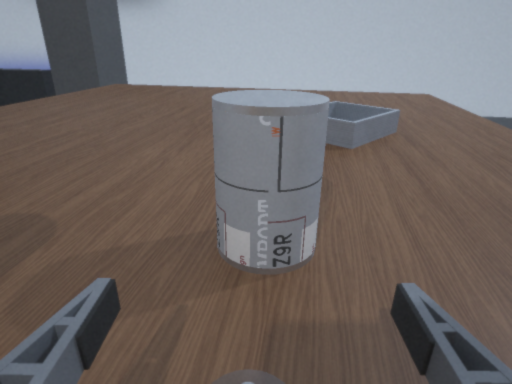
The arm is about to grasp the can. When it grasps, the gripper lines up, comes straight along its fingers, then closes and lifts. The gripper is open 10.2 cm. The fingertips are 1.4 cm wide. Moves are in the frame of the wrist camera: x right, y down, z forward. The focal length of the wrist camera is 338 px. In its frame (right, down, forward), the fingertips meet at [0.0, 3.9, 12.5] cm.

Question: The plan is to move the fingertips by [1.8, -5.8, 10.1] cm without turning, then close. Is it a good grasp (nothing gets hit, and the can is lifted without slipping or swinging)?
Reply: Yes.

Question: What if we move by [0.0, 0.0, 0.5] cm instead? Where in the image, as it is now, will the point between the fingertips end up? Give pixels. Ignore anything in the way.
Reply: [255, 291]

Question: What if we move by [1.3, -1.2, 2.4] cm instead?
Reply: [284, 253]
